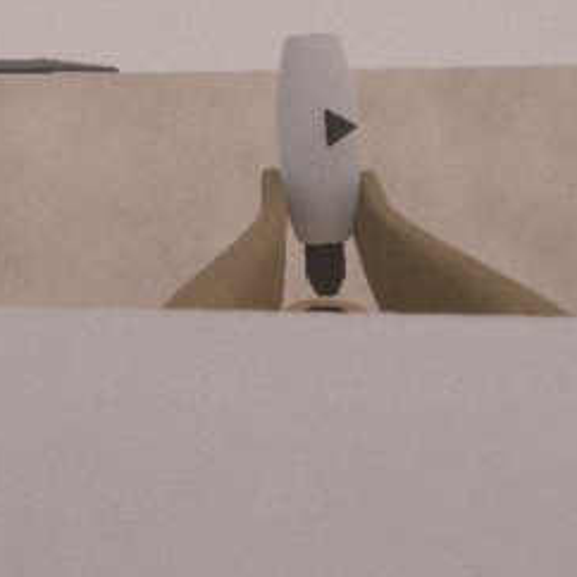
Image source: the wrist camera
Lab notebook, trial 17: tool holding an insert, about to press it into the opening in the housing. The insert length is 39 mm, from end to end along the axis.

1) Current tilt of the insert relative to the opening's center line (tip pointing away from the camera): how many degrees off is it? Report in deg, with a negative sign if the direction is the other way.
-7

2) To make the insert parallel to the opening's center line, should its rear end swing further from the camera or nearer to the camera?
Nearer
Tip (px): [327, 294]
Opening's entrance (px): [327, 313]
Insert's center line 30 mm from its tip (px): [315, 96]
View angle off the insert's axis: 79°
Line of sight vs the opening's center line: 71°
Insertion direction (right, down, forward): [-0.01, 0.97, 0.22]
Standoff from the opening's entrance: 3 mm
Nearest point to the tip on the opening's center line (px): [327, 295]
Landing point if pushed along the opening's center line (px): [326, 313]
